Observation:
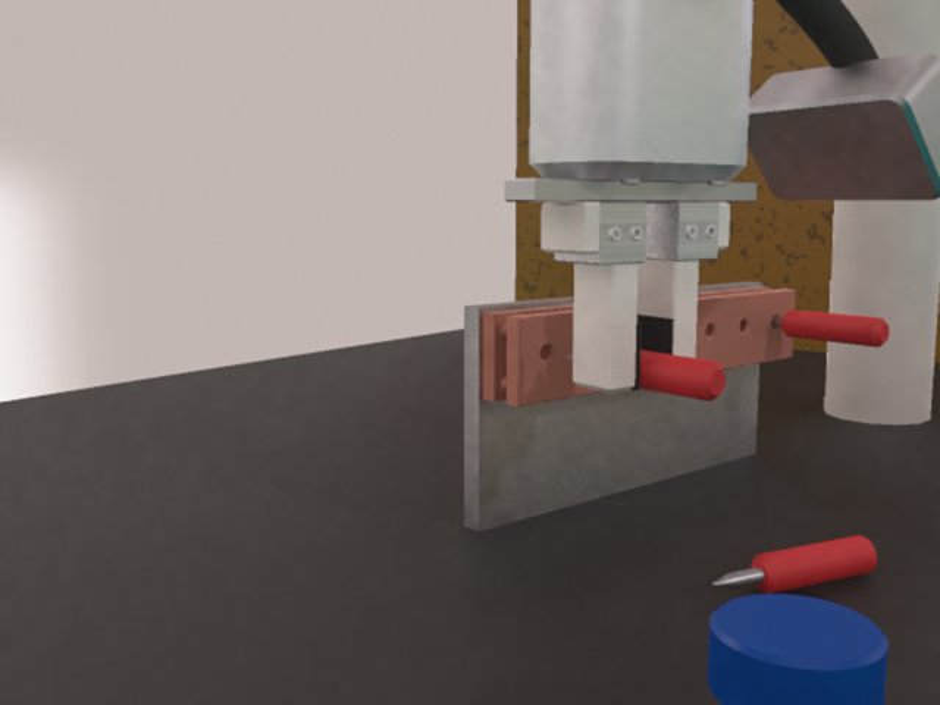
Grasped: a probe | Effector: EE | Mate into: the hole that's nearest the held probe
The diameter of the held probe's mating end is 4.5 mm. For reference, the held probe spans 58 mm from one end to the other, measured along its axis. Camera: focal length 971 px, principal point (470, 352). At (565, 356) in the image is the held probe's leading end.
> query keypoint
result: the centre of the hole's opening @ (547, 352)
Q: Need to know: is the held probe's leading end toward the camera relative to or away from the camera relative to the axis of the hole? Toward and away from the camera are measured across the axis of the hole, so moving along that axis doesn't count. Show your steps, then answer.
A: Tip at (565, 356), hole at (547, 352)
Gap along the axis ≈ 9.8 mm
Pushed straight in, it lands at (543, 353)
Its miss has a component of 3.5 px toward the camera
Scale that way ≈ 2.16 px/mm
Offset = 3.5 / 2.16 = 1.6 mm
Final answer: toward
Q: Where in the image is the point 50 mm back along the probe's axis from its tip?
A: (692, 378)
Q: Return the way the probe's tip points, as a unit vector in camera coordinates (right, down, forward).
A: [-0.64, -0.11, 0.76]
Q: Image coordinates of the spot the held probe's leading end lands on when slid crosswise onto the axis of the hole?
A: (568, 356)
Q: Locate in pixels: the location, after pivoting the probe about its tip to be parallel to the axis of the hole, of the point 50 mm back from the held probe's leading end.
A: (692, 378)
